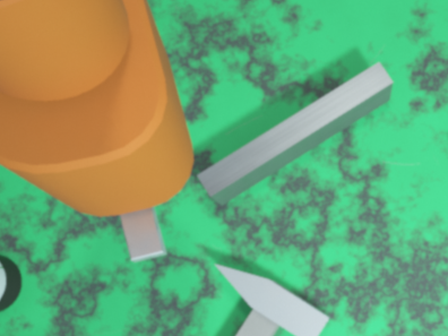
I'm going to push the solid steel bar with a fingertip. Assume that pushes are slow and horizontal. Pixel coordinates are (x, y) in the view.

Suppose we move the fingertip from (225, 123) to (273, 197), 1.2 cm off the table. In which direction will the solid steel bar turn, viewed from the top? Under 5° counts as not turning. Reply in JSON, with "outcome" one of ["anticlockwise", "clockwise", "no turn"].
{"outcome": "anticlockwise"}
